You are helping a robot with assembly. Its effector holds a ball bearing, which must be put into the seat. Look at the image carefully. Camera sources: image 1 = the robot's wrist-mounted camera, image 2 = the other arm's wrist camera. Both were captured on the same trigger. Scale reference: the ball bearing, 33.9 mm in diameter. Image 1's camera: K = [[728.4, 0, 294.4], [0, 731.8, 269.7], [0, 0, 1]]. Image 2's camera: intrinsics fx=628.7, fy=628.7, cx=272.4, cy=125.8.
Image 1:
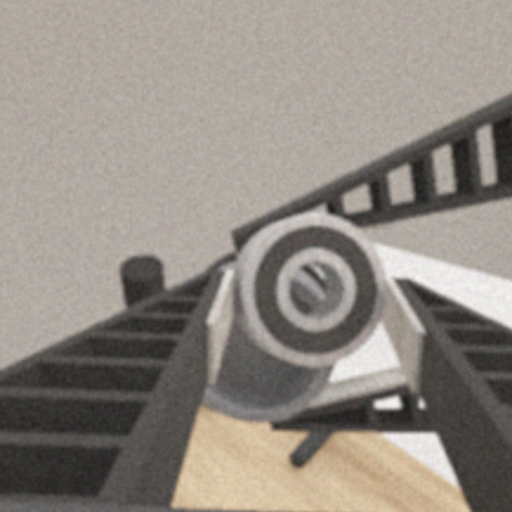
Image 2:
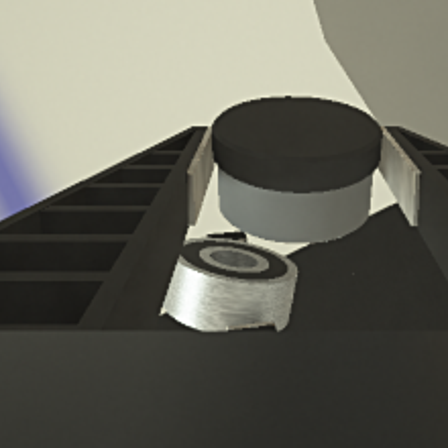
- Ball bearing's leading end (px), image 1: (300, 288)
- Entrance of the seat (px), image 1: (257, 348)
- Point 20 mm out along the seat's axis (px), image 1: (254, 375)
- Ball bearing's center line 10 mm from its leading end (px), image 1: (312, 289)
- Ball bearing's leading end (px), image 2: (234, 258)
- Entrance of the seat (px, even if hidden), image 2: (294, 203)
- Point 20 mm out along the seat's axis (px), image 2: (291, 264)
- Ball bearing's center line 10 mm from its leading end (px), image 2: (227, 295)
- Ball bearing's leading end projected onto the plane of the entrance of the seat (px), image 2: (234, 228)
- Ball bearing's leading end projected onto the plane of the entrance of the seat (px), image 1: (300, 280)
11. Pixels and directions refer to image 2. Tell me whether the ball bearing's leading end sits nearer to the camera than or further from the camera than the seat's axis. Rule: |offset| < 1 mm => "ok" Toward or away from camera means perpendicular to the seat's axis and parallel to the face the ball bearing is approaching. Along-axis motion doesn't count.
Nearer
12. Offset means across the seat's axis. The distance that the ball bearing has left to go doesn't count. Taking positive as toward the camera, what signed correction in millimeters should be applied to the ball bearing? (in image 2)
-13.8 mm
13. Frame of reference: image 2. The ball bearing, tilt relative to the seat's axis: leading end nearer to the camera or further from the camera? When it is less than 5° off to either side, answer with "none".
Further
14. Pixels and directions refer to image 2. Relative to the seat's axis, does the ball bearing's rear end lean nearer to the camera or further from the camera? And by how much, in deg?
Nearer, 16.2°
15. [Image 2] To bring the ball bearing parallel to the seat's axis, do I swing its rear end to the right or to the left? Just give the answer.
Right
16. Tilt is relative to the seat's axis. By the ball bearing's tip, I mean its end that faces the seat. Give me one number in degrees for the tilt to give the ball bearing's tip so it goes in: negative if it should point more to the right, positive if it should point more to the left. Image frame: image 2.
+9.5°
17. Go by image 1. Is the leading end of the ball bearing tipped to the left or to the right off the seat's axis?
Left
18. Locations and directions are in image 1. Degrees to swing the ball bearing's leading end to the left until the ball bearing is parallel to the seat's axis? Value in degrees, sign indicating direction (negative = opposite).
-13.5
